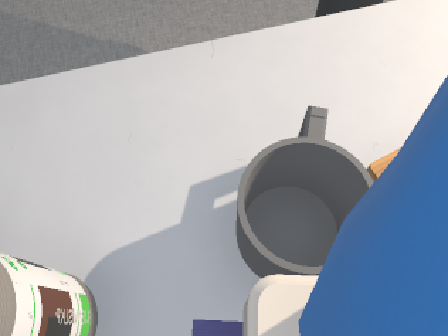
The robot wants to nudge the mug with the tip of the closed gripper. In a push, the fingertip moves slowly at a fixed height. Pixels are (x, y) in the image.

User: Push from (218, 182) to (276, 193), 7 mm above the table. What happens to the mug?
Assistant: It slides, and turns clockwise by about 30° (seen from above).
